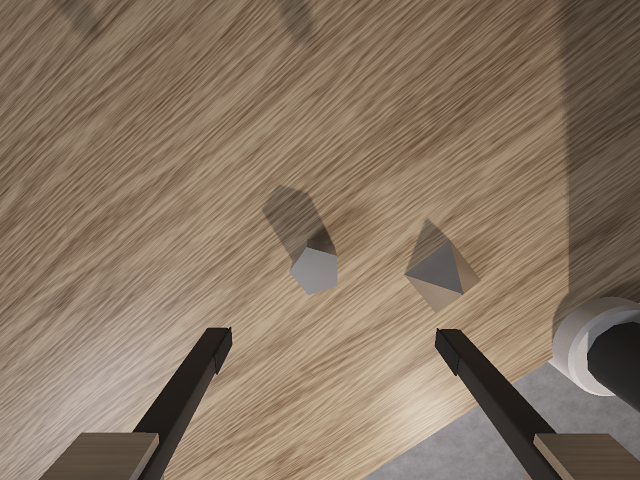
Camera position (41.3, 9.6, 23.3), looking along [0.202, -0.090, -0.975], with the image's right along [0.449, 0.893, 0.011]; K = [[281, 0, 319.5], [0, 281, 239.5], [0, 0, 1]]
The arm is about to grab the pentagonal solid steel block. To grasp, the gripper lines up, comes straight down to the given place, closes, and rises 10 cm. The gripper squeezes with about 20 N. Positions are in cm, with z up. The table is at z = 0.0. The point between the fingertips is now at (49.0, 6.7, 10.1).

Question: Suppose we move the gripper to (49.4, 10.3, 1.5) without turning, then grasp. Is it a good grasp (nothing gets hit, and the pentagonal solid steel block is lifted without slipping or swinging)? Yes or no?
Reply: No

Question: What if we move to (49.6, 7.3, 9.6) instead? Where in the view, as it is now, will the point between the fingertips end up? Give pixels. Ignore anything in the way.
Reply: (349, 336)

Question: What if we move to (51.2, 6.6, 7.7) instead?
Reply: (346, 342)

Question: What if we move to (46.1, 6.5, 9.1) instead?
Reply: (305, 284)

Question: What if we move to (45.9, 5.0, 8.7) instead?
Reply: (280, 291)

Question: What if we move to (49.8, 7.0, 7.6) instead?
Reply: (342, 322)

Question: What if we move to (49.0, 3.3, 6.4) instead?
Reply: (285, 326)

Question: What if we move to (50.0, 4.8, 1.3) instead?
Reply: (313, 297)

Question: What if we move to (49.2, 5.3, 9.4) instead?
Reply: (313, 342)
